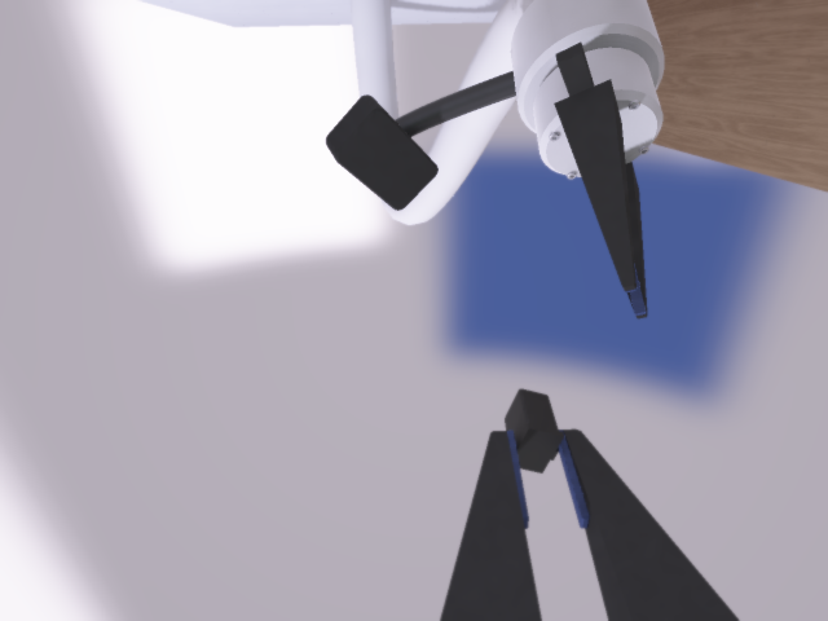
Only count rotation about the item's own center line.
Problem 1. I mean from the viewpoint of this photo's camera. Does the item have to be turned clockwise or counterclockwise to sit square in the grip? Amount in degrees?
counterclockwise, 19°
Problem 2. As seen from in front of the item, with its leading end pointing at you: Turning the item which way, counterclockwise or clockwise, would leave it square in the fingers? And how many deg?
clockwise, 19°
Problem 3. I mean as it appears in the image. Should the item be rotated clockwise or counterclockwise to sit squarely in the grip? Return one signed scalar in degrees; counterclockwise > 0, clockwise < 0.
19
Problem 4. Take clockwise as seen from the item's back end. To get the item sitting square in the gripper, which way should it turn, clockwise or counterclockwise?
counterclockwise
